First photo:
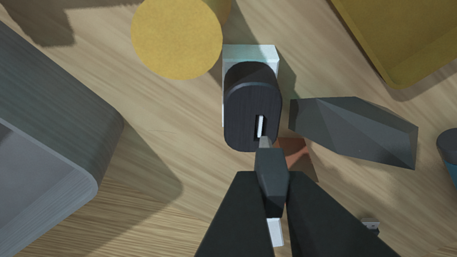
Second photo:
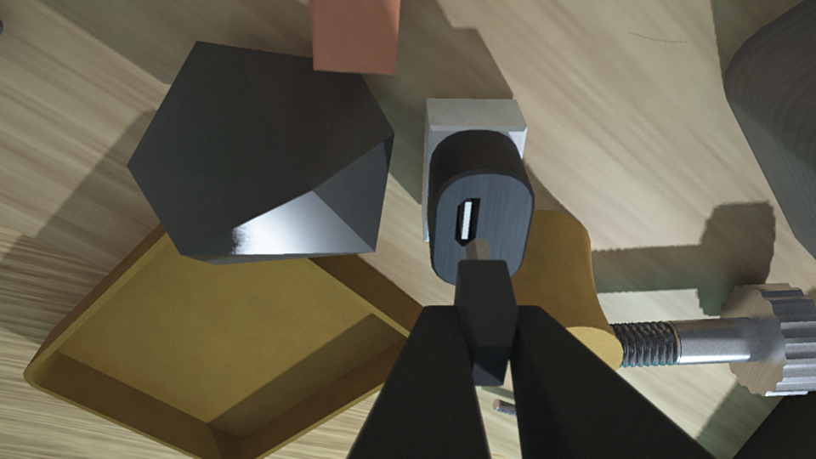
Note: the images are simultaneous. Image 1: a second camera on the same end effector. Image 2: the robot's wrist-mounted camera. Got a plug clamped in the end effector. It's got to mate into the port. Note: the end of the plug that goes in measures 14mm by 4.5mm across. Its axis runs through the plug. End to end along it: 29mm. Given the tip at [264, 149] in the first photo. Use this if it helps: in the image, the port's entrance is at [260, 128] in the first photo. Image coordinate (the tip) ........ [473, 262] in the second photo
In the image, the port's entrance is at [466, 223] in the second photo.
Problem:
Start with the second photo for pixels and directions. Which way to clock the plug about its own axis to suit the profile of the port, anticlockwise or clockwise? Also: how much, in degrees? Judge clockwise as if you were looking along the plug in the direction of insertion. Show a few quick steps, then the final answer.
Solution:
Across its tip, its midline runs from [463, 262] to [483, 262]
Matched to the port, that would run from [463, 262] to [483, 262]
So it's rolled about 0°
So: 0°

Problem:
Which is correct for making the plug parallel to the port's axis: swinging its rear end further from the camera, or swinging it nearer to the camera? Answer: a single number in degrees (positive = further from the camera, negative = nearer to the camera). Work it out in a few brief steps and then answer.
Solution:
Tip at [473, 262]
20 mm back along its center line: [484, 330]
If it were straight, that would be at [485, 330]
The difference has a component of 0.1 px further from the camera
At about 3.44 px/mm, that's 0.1 / 3.44 = 0.0 mm
Its rear end leans asin(0.0 / 20) = 0° that way
So: 0

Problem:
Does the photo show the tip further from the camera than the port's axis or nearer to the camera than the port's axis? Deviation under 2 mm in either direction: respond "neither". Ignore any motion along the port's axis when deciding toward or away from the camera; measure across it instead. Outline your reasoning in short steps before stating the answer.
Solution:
The second photo: tip at [473, 262], port at [466, 223]
The first photo: tip at [264, 149], port at [260, 128]
Let g be the gap along the axis, d the offset away from the second photo's camera, and s the offset to the right in the second photo
s ≈ 0.0 mm
In the second photo it looks 8.9 mm out along the axis: 0.61 g + 0.79 d = 8.9
In the first photo it looks 8.4 mm out along the axis: 0.62 g - 0.78 d = 8.4
Solving: g = 14.1 mm, d = 0.4 mm
So: neither

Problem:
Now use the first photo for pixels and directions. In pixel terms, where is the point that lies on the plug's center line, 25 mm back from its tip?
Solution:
[273, 198]

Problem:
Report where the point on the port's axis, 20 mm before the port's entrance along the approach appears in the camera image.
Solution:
[265, 160]

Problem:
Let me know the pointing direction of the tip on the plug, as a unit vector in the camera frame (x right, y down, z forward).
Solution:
[-0.03, -0.61, 0.79]

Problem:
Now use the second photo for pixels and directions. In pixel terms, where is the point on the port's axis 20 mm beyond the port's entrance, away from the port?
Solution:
[476, 279]

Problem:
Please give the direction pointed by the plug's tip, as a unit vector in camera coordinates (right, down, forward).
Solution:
[-0.01, -0.62, 0.79]

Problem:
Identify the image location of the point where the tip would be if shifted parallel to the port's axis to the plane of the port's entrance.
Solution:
[466, 224]

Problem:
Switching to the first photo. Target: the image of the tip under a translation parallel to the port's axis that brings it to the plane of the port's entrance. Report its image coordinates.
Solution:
[260, 127]
